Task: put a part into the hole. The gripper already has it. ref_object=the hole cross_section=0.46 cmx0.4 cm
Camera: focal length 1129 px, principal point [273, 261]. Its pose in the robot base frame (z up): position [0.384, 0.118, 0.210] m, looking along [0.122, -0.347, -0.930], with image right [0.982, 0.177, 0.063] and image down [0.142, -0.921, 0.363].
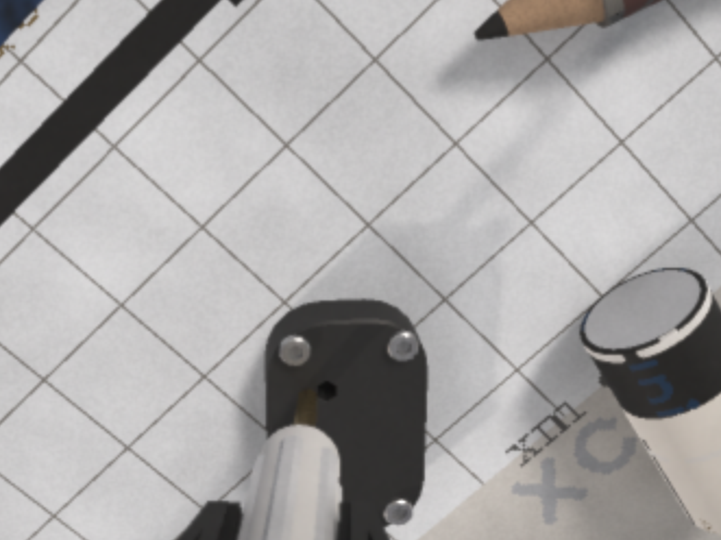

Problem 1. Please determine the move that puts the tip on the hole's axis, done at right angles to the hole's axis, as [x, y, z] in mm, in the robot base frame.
[3.5, 1.6, 0.0]
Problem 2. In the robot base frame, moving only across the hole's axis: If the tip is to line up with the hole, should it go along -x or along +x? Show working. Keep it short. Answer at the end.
Move right ≈ 3.8 mm, along [0.93, 0.37, 0.00]
Move to the far side ≈ -0.2 mm, along [0.37, -0.93, 0.00]
x: 3.8 × 0.93 + -0.2 × 0.37 = 3.5 mm
=> +x
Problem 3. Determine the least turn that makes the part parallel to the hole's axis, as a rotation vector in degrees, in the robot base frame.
[9, 9, 0]
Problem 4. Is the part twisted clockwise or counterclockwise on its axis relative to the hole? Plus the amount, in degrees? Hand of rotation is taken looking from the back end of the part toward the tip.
Hard to tell from this view: probably between 5 deg clockwise and 23 deg counterclockwise. A closer look or another angle would help.
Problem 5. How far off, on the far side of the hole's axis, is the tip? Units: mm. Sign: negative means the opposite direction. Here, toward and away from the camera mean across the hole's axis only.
0.2
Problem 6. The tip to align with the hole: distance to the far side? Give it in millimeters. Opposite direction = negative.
-0.2
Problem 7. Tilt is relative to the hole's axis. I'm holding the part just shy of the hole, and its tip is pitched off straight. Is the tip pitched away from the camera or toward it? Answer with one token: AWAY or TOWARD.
AWAY
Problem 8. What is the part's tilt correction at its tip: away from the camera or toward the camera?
The tip needs 12° toward the camera.
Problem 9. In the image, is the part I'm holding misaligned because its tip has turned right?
Yes
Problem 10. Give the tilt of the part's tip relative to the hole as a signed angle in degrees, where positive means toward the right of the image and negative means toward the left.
+5°
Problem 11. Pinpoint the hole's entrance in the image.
[326, 391]
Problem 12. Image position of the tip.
[308, 397]
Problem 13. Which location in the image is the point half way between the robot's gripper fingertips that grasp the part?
[290, 529]
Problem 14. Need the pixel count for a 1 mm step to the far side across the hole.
4.4
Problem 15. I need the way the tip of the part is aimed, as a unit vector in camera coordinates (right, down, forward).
[0.07, -0.19, 0.98]
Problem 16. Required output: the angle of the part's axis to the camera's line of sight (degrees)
18 deg
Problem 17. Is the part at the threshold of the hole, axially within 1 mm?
Yes
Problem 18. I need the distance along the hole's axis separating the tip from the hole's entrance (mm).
0.5 mm
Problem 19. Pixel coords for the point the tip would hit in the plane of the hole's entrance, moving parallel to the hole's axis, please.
[307, 396]
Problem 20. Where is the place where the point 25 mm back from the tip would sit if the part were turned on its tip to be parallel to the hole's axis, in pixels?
[320, 464]
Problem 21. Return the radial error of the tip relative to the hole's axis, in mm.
3.8 mm
